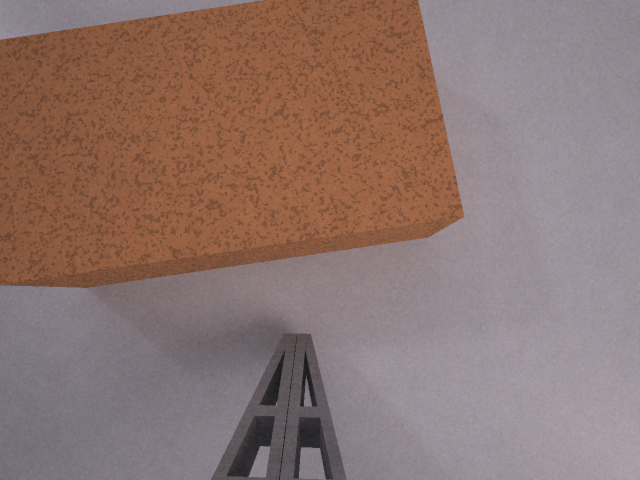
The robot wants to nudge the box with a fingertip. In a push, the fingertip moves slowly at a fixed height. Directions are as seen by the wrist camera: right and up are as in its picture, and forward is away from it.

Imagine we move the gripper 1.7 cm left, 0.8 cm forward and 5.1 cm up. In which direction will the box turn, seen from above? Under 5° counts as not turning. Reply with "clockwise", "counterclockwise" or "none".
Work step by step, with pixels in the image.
The push goes from [297, 345] to [251, 194].
In the image, it goes mostly up.
The center of mass is at [233, 148]. Projected to the push's height, it's at [242, 161].
The push's line passes through the center of mass.
Pushing up, through the center of mass, slides it with almost no turn.
Answer: none

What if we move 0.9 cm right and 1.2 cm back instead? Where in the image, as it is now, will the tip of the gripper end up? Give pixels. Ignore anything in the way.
[324, 357]

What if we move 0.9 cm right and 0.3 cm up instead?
[324, 335]

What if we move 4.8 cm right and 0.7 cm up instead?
[444, 325]
